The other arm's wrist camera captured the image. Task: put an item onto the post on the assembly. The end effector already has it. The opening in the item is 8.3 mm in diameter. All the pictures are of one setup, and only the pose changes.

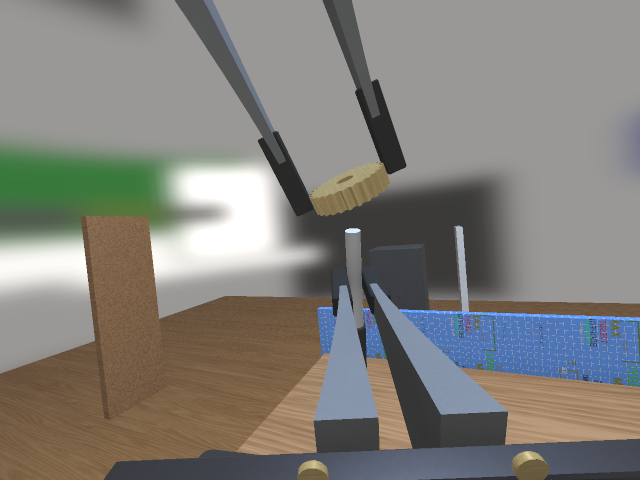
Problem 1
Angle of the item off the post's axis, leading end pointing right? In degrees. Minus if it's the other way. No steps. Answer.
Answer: 20
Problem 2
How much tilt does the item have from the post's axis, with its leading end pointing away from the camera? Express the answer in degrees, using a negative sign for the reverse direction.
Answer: 4
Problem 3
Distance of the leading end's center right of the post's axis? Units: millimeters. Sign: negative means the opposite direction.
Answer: 0.4

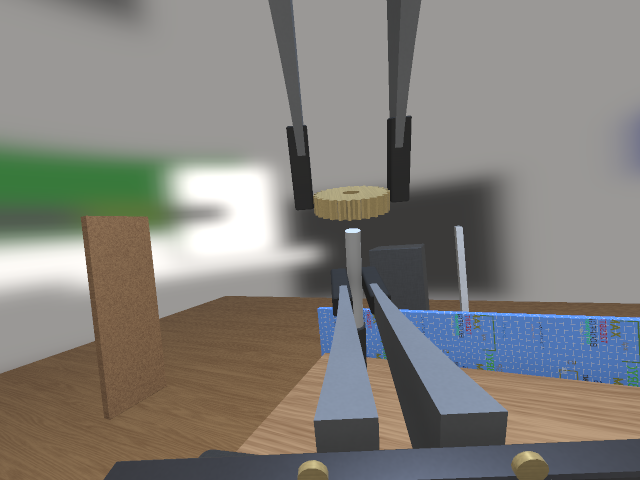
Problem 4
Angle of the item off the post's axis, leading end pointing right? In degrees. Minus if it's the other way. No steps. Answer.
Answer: 0
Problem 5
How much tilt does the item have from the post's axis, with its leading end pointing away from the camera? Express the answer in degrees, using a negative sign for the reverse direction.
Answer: 0
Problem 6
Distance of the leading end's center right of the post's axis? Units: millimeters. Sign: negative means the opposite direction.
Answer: 0.0

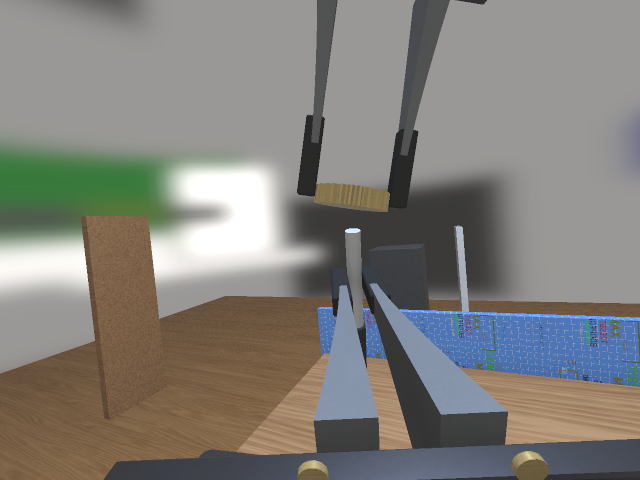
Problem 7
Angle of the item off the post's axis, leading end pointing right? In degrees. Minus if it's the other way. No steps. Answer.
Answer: -11
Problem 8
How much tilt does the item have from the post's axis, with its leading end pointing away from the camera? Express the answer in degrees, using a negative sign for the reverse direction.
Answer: -17
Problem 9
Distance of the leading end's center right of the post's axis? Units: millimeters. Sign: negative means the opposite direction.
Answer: -0.6

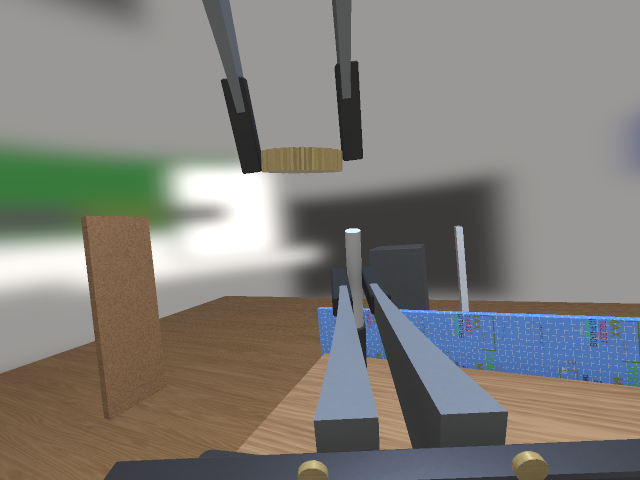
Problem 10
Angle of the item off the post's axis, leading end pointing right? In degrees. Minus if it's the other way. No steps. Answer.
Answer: -4
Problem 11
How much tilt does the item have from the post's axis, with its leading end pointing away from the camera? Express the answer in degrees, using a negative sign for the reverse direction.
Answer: -9
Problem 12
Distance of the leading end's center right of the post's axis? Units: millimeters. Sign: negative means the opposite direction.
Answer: -22.0

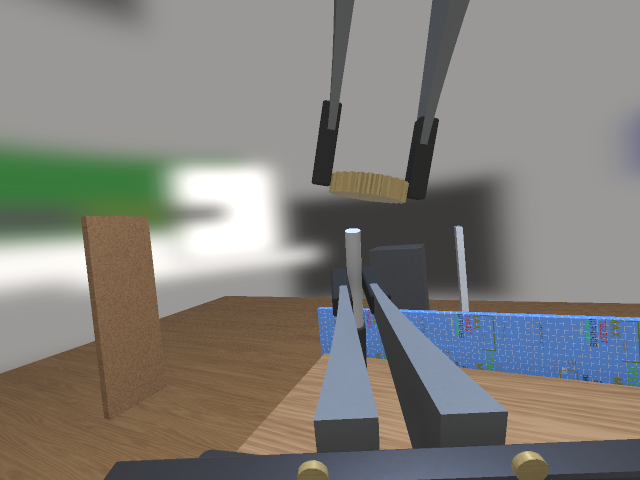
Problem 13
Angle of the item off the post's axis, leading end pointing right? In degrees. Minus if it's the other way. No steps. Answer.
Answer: -11
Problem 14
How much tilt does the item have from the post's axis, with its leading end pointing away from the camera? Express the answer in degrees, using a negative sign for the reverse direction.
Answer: -17
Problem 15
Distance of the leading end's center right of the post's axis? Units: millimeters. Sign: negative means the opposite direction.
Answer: 7.3

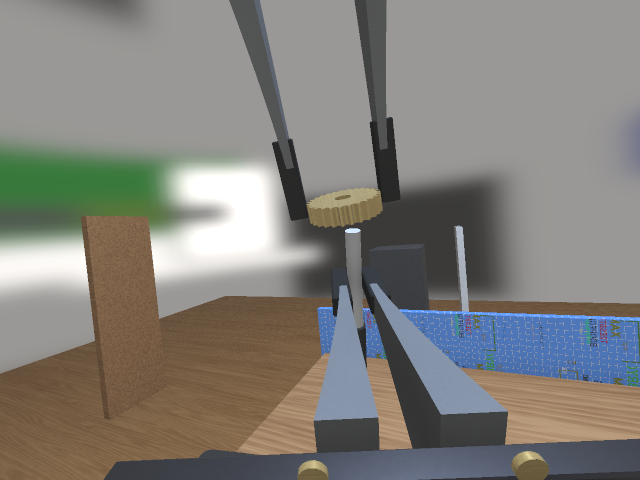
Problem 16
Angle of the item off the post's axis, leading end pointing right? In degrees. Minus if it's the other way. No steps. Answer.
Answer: 7
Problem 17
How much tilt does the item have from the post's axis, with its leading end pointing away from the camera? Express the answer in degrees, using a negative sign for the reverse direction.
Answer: 1
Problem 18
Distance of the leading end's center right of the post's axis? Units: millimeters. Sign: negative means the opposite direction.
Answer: -3.1

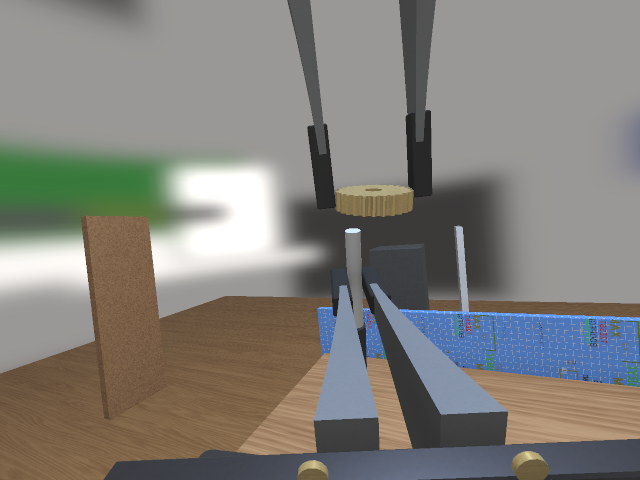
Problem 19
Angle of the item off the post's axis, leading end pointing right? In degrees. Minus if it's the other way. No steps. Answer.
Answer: -2
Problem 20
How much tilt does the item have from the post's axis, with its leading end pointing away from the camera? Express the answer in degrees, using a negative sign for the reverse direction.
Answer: -2
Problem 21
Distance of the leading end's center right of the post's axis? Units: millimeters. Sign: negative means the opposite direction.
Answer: 10.3

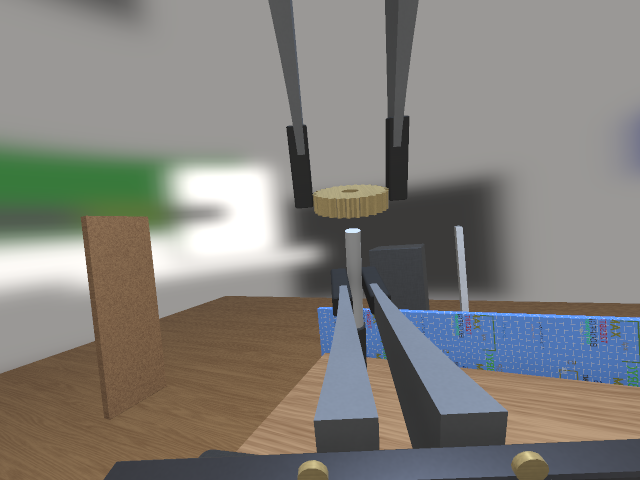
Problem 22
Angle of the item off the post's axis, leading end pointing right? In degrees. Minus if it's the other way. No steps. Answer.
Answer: 0
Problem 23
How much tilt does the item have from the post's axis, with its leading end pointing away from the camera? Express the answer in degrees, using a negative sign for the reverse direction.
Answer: 0
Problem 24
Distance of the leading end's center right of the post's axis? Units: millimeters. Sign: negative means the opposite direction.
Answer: -0.5
